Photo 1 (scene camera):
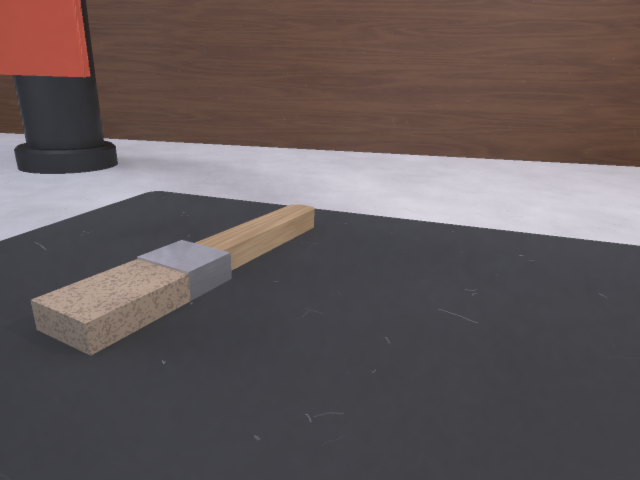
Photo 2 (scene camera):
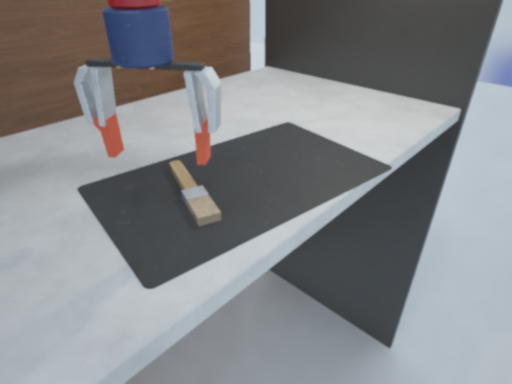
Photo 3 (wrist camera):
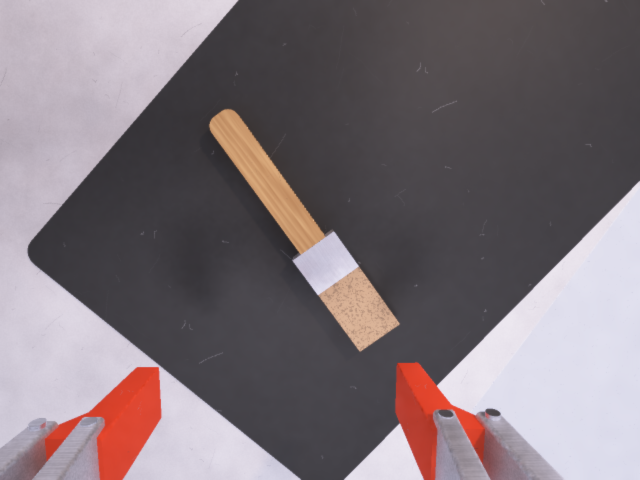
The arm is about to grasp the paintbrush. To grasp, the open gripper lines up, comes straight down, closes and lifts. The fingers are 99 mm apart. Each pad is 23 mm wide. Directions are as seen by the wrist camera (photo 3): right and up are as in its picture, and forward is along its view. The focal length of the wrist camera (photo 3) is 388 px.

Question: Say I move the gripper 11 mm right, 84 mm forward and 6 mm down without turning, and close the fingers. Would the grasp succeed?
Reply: No.

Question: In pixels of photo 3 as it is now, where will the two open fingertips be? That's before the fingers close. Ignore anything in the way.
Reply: [232, 349] and [388, 347]
